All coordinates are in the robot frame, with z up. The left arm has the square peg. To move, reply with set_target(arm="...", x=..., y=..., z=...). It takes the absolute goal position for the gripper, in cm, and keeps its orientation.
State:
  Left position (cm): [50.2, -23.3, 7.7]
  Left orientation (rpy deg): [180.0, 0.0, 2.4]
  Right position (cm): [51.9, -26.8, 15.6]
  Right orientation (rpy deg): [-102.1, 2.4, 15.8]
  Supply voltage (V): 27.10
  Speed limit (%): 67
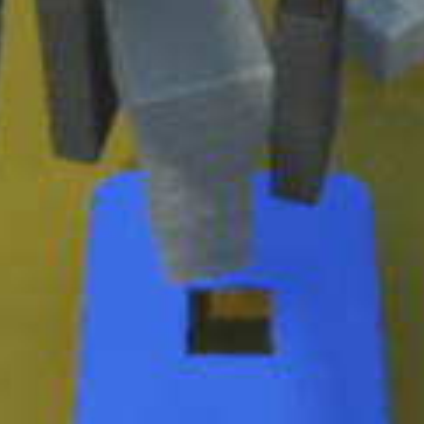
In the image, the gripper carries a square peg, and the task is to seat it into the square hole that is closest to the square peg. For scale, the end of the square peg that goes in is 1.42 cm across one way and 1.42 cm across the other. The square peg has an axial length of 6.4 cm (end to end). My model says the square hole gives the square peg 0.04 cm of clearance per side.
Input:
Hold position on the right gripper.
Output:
set_target(arm="right", x=51.9, y=-26.8, z=15.6)

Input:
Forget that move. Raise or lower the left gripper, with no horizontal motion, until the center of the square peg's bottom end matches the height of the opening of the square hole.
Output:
set_target(arm="left", x=50.2, y=-23.3, z=5.2)
